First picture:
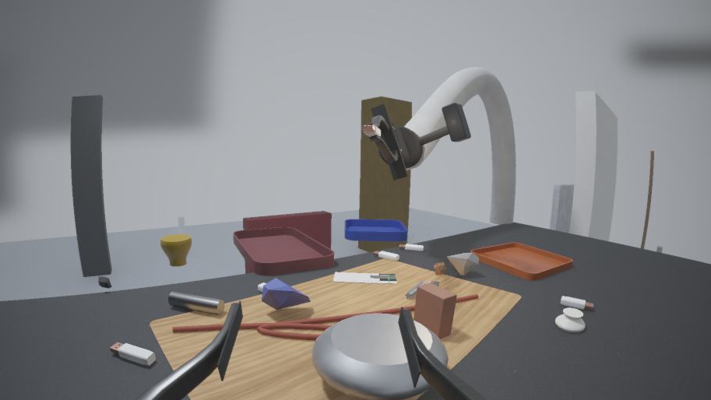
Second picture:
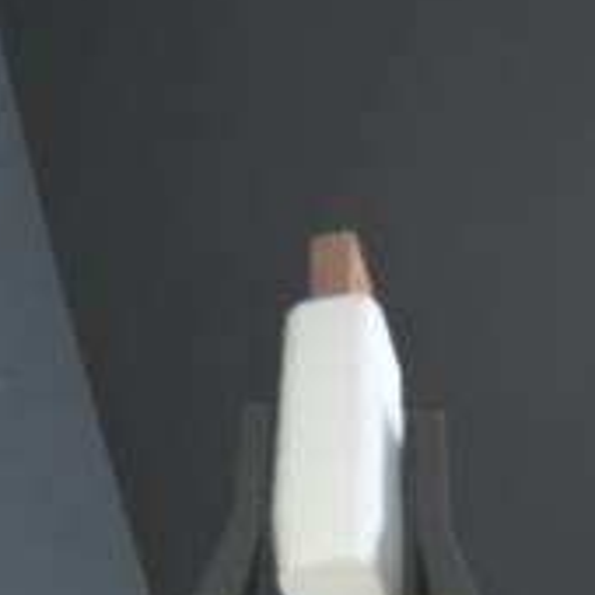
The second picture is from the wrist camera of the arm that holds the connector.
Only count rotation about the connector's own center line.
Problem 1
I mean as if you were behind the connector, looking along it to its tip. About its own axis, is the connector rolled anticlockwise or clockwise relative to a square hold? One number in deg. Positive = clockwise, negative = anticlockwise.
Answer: -15
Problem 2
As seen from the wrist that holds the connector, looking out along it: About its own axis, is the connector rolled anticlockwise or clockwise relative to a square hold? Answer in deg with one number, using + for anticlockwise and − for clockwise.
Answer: 15
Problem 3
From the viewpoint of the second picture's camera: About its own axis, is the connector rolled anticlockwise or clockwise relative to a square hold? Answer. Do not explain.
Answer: anticlockwise
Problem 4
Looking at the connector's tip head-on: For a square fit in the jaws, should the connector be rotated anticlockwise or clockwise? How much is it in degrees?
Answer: 15° anticlockwise
